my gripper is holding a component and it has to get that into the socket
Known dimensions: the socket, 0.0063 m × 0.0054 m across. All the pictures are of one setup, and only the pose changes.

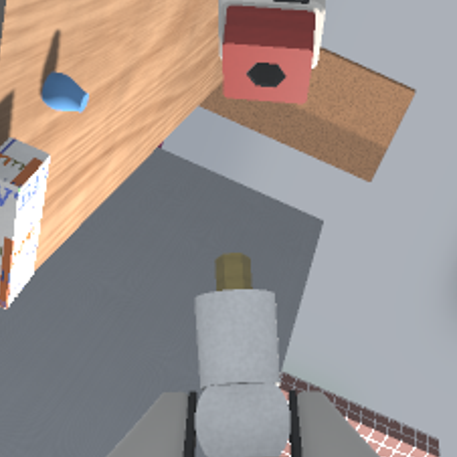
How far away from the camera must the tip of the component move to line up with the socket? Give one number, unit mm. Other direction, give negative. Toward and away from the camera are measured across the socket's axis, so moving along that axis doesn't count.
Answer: -9.1
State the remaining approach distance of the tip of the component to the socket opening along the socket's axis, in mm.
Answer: 30.0 mm

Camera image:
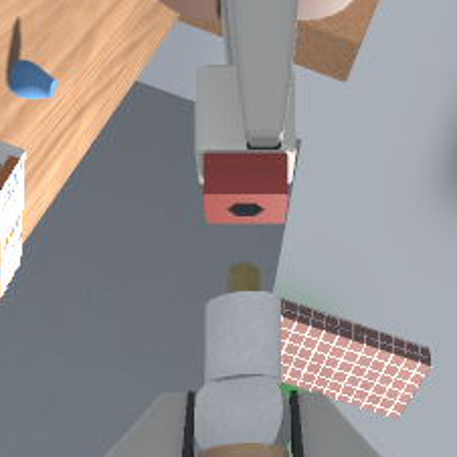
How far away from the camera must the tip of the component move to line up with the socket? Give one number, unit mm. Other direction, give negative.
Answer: 1.7
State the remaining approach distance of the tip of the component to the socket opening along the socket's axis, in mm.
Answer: 12.0 mm

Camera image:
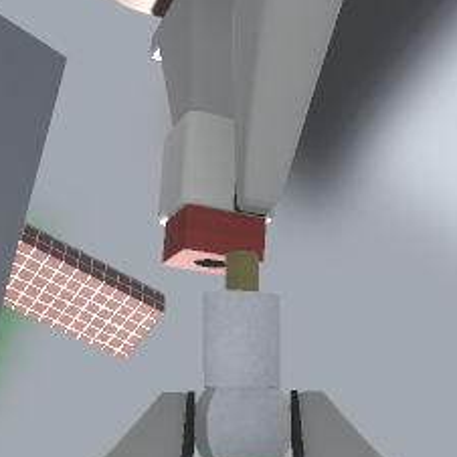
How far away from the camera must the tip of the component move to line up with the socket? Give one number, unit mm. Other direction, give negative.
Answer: 10.5
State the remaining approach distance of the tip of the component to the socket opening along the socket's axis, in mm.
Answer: 0.6 mm

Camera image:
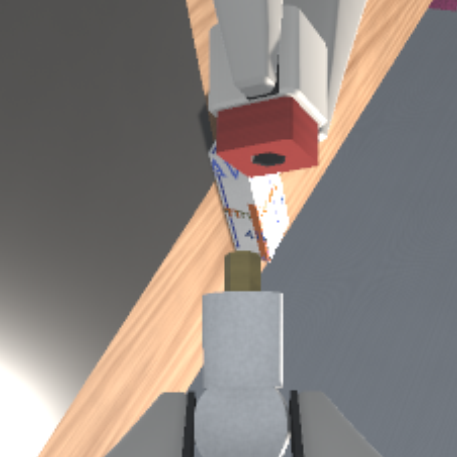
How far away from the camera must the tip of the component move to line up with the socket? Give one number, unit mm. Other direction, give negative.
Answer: 10.9
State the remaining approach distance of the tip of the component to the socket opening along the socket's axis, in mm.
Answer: 20.6 mm

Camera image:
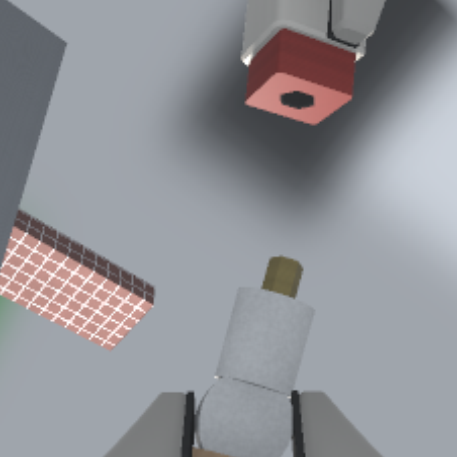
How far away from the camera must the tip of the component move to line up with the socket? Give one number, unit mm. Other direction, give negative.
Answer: 1.9
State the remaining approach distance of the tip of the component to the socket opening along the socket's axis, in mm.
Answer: 29.7 mm

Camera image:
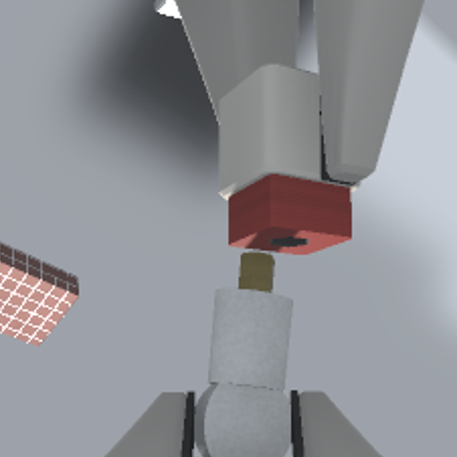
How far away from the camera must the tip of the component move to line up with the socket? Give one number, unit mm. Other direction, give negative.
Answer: -7.7
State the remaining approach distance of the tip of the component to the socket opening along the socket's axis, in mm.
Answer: 0.4 mm

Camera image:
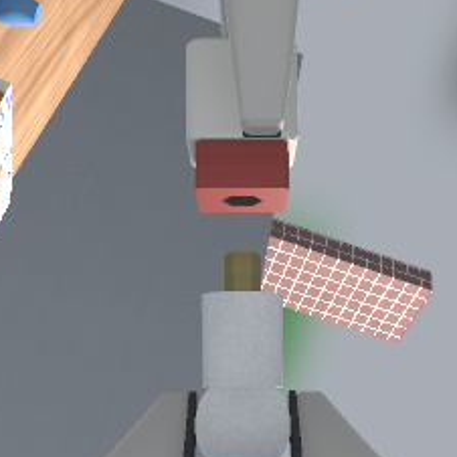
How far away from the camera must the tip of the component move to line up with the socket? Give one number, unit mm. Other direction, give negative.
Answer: 0.0
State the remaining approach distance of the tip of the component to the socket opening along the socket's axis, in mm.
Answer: 8.9 mm

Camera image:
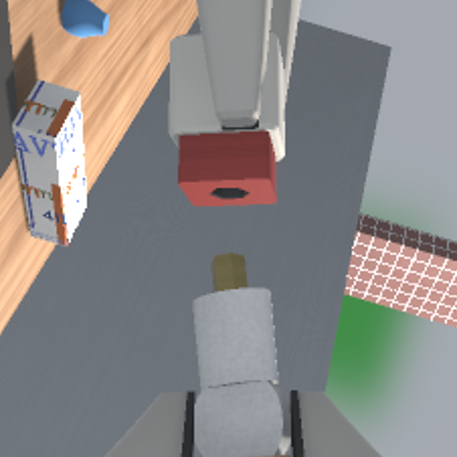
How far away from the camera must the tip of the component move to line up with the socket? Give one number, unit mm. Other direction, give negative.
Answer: -1.6
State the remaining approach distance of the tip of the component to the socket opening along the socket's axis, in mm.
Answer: 10.7 mm
